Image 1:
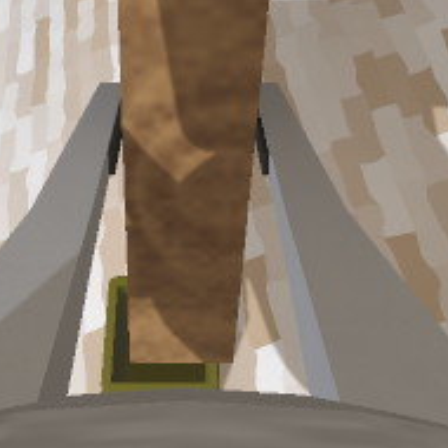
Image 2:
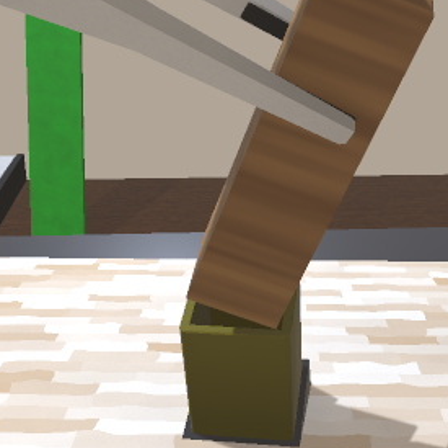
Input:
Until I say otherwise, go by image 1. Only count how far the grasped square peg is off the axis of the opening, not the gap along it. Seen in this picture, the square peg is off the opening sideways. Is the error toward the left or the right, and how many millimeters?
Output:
Toward the right, 5.7 mm
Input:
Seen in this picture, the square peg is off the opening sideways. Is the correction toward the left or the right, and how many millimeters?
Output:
Toward the left, 5.7 mm
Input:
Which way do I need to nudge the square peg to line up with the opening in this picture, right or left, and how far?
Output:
Left, 5.7 mm
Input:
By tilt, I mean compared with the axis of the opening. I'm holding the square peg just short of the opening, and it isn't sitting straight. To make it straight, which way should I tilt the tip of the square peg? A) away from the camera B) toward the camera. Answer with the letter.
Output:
A
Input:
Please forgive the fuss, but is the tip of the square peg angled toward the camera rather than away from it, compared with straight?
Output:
Yes
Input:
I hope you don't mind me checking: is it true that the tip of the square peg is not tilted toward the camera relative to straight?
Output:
No
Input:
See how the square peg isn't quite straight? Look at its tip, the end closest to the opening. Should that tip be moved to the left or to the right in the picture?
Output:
Right
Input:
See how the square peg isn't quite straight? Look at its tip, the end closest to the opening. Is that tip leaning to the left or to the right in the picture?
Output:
Left
